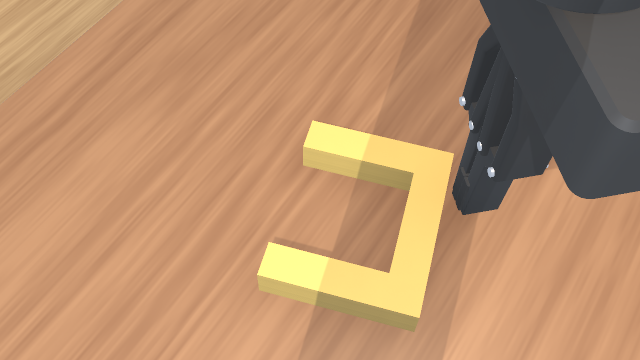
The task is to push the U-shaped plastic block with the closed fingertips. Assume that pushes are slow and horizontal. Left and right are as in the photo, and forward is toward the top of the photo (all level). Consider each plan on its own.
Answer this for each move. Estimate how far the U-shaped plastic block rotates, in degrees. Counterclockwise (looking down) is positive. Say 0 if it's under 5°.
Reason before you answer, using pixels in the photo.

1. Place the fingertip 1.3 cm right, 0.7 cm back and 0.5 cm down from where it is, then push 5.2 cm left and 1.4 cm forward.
Center of mass: (375, 223)
Path: (498, 213) to (402, 190)
Looking along the push, its line passes 2.7 cm right of the center of mass.
Pushing on the right turns it counterclockwise.
Answer: 24

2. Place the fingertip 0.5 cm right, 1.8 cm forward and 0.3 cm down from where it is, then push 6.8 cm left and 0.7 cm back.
Center of mass: (375, 223)
Path: (478, 172) to (358, 182)
Looking along the push, its line passes 2.7 cm right of the center of mass.
Pushing on the right turns it counterclockwise.
Answer: 42

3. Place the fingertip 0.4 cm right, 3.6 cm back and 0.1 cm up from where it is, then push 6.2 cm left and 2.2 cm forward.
Center of mass: (375, 223)
Path: (491, 257) to (371, 219)
The line of the push goes through the center of mass.
That leaves almost no lever to turn it.
Answer: 0

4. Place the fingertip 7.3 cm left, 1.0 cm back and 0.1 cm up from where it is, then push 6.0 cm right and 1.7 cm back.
Center of mass: (375, 223)
Path: (343, 211) to (458, 240)
The line of the push goes through the center of mass.
That leaves almost no lever to turn it.
Answer: 0

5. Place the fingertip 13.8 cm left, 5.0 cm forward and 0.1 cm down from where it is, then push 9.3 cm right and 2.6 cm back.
Center of mass: (375, 223)
Path: (230, 123) to (390, 161)
Looking along the push, its line passes 4.1 cm left of the center of mass.
Pushing on the left turns it clockwise.
Answer: -34

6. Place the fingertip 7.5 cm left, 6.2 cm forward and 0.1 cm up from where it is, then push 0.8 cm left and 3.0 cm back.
Center of mass: (375, 223)
Path: (337, 107) to (323, 148)
Looking along the push, its line passes 4.0 cm right of the center of mass.
Pushing on the right turns it counterclockwise.
Answer: 13
